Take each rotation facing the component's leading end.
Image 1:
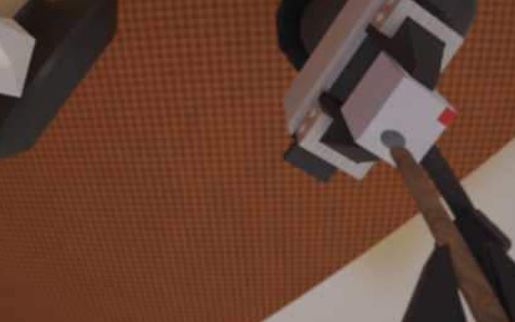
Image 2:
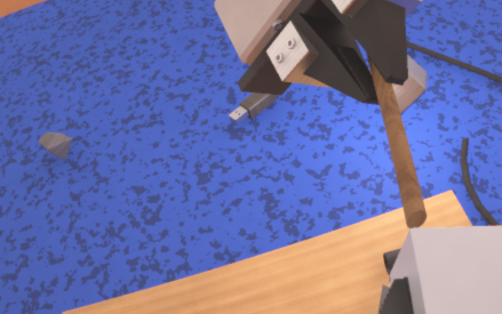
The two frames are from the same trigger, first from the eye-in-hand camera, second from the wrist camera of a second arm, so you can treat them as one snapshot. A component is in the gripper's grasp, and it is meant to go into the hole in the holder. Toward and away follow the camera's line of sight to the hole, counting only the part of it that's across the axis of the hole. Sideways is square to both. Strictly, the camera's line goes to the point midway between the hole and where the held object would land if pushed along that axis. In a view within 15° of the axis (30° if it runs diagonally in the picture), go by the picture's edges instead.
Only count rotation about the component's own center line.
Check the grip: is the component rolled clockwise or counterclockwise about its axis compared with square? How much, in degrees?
32° counterclockwise
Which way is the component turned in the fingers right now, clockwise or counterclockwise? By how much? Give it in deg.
32° counterclockwise
